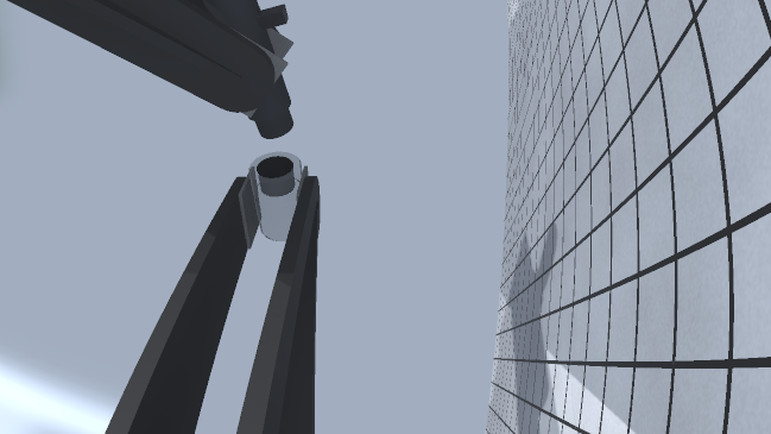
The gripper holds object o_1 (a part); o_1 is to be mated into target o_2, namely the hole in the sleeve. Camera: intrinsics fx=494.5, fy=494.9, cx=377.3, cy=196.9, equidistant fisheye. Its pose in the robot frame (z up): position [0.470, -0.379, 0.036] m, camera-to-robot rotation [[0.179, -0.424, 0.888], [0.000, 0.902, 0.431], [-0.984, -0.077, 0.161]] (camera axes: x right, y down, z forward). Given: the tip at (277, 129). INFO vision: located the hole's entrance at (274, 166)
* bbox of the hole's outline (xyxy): [257, 156, 292, 177]
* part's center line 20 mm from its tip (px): (254, 67)

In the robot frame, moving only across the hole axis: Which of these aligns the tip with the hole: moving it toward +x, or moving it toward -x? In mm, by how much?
3.6 mm -x

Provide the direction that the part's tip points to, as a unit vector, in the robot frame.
[0.29, 0.95, -0.16]

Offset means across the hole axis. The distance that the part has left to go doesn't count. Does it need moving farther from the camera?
No.

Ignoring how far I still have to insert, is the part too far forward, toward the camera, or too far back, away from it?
It's too far back.
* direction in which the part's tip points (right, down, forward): [0.20, 0.74, 0.64]
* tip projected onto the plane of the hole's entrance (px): (281, 159)
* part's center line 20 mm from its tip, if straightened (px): (269, 65)
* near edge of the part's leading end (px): (278, 137)

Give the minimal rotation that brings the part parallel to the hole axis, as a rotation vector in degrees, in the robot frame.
[11, -3, 3]
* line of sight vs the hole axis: 55°

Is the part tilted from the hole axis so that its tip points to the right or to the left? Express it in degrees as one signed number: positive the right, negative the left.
12

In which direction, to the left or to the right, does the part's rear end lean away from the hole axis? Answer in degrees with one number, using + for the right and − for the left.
-12
